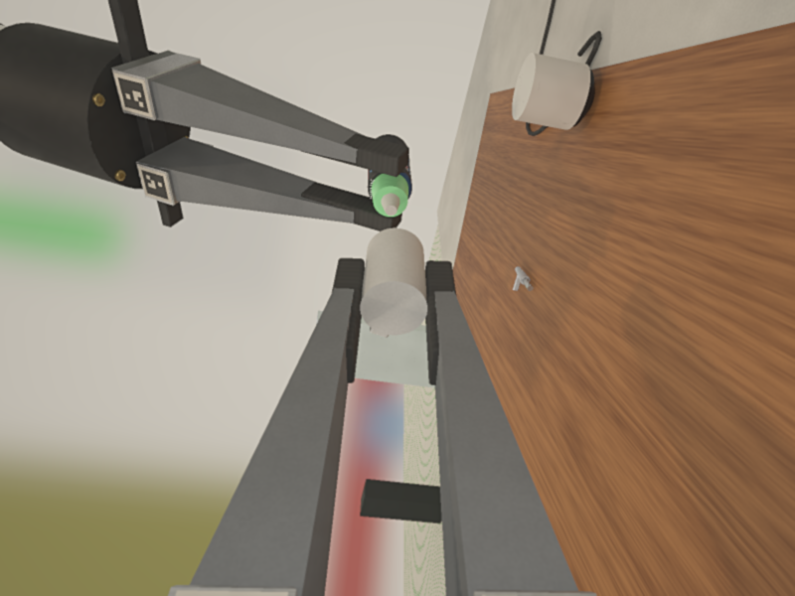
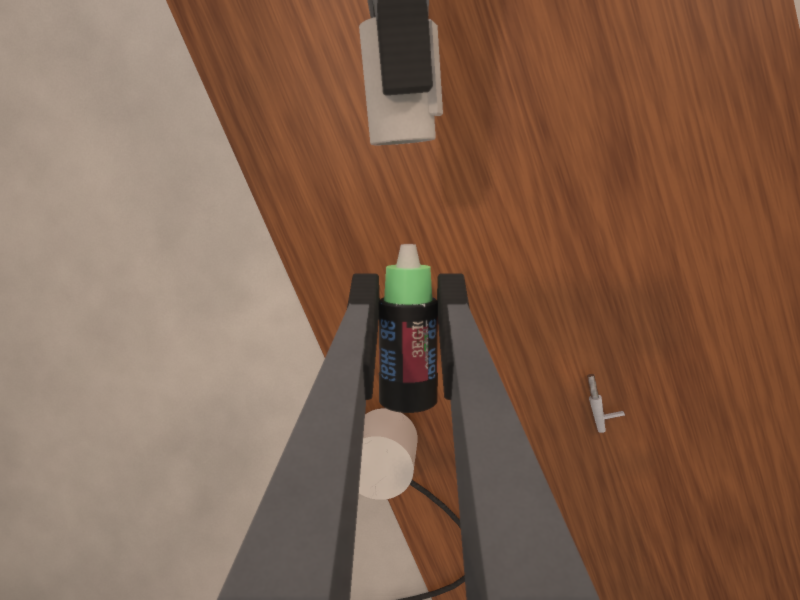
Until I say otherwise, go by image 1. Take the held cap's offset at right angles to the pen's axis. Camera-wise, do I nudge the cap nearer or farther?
farther
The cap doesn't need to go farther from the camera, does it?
Yes, it does.
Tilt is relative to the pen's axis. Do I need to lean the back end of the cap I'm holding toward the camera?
No.
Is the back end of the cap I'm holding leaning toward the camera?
Yes.
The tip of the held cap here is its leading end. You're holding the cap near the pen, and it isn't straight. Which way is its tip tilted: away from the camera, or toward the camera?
away
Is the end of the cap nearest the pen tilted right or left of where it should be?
right
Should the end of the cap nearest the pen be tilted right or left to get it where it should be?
left
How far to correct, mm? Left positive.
0.8 mm
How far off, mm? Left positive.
-0.8 mm
